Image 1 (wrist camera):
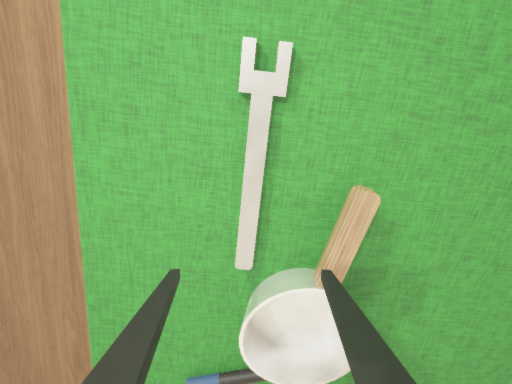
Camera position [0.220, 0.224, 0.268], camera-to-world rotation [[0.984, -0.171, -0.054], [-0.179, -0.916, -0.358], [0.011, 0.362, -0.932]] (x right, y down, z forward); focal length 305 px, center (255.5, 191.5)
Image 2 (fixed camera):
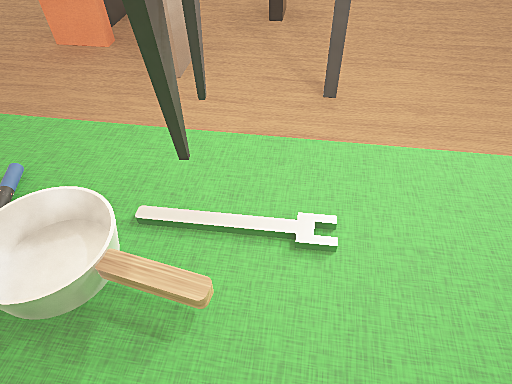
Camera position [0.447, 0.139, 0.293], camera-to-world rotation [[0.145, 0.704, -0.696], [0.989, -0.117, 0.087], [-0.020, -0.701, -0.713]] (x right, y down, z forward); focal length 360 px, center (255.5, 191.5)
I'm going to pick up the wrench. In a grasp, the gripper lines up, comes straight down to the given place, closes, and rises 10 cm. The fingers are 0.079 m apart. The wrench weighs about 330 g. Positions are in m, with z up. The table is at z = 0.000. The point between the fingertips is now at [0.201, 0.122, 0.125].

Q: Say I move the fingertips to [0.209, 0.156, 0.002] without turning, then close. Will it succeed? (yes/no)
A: yes

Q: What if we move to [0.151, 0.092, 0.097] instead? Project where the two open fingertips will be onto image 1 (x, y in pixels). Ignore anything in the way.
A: [131, 295] and [246, 295]

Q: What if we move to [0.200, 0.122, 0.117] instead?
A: [181, 264] and [316, 264]

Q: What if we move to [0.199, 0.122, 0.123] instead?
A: [179, 271] and [318, 271]

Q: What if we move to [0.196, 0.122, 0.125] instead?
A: [173, 274] and [314, 274]

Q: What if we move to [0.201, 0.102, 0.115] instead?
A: [192, 288] and [321, 288]

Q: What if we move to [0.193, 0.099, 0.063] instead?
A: [196, 250] and [297, 250]

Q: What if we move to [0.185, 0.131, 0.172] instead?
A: [111, 331] and [305, 331]

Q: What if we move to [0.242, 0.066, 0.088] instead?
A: [267, 296] and [375, 296]
